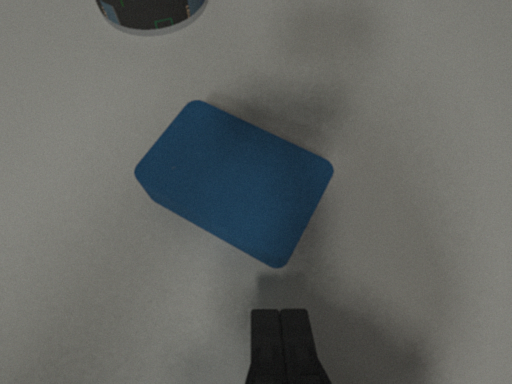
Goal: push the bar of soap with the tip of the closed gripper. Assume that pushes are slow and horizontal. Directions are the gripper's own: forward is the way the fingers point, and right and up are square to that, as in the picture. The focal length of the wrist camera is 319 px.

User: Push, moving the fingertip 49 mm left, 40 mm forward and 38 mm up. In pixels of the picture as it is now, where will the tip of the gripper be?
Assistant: (164, 195)

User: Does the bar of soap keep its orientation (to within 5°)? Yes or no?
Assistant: No
